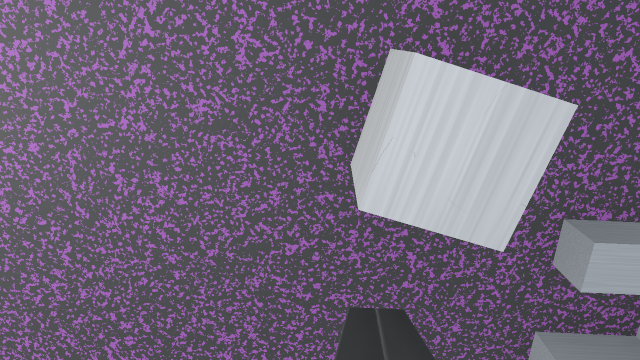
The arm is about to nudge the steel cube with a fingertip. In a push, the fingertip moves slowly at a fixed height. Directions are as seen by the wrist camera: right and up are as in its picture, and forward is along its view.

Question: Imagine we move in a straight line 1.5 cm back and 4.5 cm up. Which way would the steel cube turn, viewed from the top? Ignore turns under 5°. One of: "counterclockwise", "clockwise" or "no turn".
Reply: clockwise

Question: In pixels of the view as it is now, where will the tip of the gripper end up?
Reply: (384, 125)

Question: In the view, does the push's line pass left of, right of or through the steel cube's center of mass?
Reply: Left of it

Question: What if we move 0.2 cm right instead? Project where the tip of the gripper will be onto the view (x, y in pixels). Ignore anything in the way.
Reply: (384, 322)

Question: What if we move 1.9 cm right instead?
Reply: (452, 322)
